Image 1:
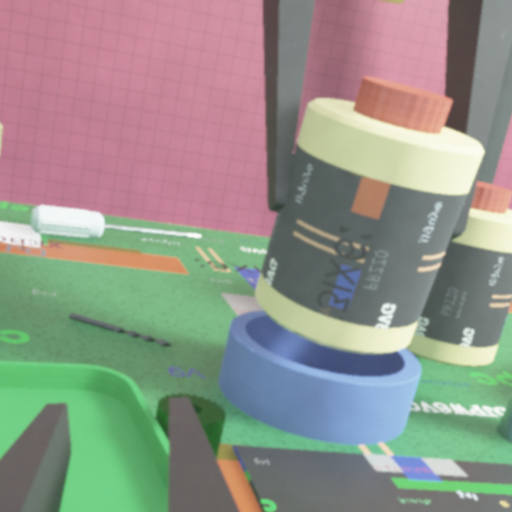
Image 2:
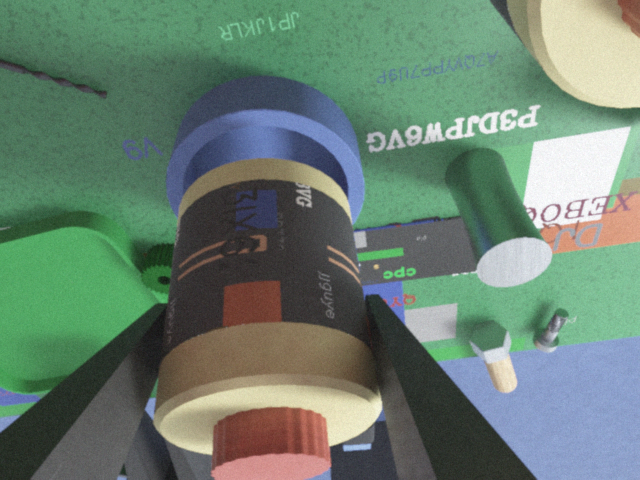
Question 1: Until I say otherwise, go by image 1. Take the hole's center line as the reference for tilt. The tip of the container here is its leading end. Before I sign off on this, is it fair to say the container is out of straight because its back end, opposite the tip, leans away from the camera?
No
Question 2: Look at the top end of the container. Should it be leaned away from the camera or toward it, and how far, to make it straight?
Away from the camera, 6 degrees
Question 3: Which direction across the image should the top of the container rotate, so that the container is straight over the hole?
Left
